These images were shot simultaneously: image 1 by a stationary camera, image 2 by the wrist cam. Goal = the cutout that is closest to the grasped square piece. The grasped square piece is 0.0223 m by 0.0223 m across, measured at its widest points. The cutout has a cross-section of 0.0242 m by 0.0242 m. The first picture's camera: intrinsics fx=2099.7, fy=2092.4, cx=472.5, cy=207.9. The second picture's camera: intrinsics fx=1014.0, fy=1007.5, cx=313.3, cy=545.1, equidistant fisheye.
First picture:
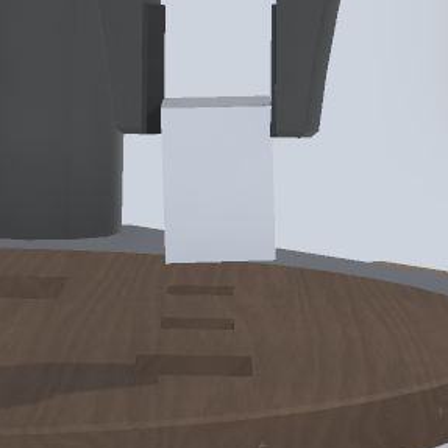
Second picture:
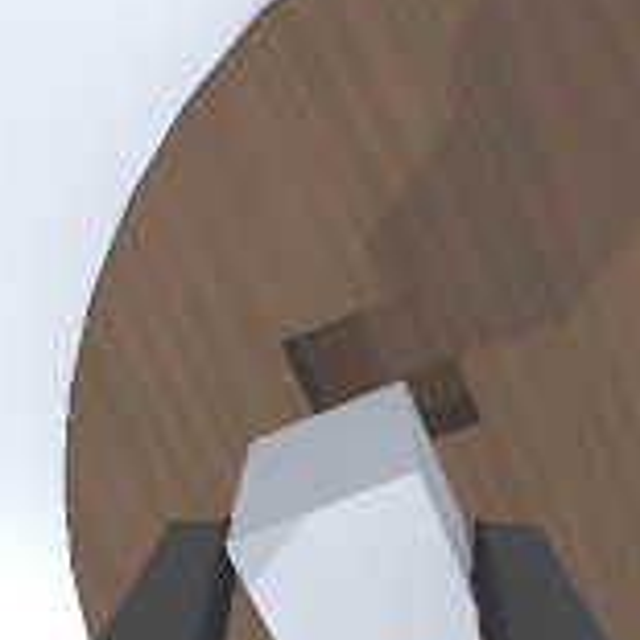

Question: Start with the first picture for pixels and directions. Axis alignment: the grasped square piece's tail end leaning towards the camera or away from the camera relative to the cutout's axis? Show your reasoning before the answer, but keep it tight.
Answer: If it were straight, the grasped square piece would be seen about 83° from end-on
It's seen about 80° from end-on
Its tail end leans 83 - 80 = 3° towards the camera, so its leading end points away from the camera
=> towards
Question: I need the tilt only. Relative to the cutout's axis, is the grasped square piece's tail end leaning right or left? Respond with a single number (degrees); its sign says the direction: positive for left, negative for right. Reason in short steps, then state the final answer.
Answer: Leading end at (220, 252)
30 mm back along its center line: (216, 110)
If it were straight, that would be at (224, 109)
The difference has a component of 7.6 px left
At about 4.86 px/mm, that's 7.6 / 4.86 = 1.6 mm
Its tail end leans asin(1.6 / 30) = 3° that way, so its leading end points right
=> 3
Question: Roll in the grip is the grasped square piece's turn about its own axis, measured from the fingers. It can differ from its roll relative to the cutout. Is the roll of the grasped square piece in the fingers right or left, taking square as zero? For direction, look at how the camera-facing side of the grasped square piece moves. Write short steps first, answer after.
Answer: Across its leading end, its midline runs from (167, 254) to (274, 251)
Square in the fingers, that would run from (171, 250) to (270, 254)
So it's rolled about 23° right
=> right
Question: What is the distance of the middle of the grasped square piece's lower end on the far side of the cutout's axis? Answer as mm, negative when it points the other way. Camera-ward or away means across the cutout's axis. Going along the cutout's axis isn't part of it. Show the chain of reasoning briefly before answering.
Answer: The first picture: leading end at (220, 252), cutout at (193, 365)
The second picture: leading end at (359, 481), cutout at (382, 382)
Let g be the gap along the axis, d the offset away from the first picture's camera, and s the offset to the right in the first picture
s ≈ 5.1 mm
In the first picture it looks 23.6 mm out along the axis: 0.98 g + 0.18 d = 23.6
In the second picture it looks 13.7 mm out along the axis: 0.36 g + 0.86 d + 0.37 s = 13.7
Solving: g = 23.4 mm, d = 4.0 mm
=> 4.0
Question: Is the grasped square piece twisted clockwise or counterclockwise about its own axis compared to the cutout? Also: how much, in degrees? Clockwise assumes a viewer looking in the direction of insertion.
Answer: 0°
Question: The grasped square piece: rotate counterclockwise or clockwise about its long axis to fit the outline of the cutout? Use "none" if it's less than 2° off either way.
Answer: none
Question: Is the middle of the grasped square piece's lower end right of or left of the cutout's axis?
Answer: right
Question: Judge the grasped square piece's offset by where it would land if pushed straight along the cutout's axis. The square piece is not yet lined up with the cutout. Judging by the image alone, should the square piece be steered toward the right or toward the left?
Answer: Toward the left
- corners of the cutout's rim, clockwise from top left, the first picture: (137, 354), (251, 356), (252, 376), (132, 374)
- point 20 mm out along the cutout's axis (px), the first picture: (195, 270)
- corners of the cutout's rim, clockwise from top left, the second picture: (279, 342), (426, 285), (482, 421), (341, 472)
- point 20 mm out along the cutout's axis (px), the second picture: (382, 433)
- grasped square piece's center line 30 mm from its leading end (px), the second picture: (359, 586)
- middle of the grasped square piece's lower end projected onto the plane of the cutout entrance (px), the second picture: (362, 416)
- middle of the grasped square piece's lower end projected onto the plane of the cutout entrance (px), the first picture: (218, 361)
